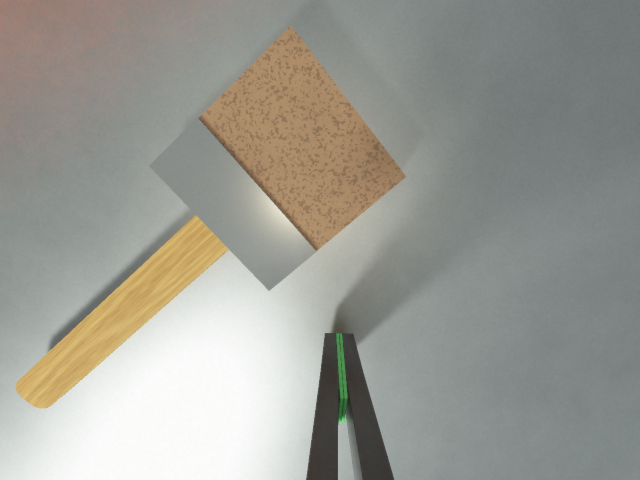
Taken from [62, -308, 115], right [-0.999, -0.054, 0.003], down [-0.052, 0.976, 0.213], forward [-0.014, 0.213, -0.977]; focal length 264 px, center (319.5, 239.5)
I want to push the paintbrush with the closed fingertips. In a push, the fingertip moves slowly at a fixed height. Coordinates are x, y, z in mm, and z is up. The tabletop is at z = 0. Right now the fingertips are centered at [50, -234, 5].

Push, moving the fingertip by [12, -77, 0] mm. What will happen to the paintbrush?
It slides, and turns counterclockwise by about 15° (seen from above).
